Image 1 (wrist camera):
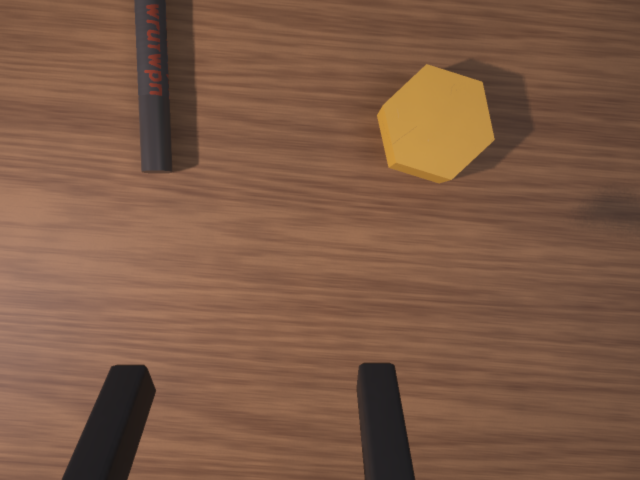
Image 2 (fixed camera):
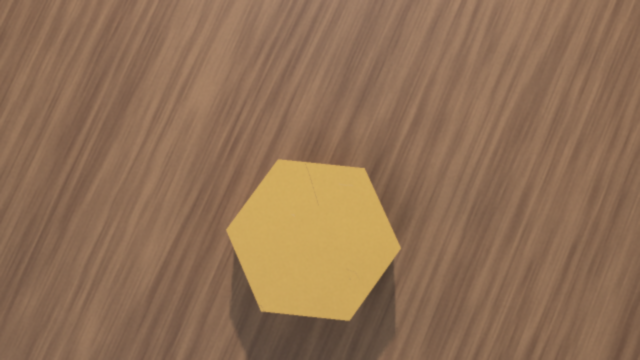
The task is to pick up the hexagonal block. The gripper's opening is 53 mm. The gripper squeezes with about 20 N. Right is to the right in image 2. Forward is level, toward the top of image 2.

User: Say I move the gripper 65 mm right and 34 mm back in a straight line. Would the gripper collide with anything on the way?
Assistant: No
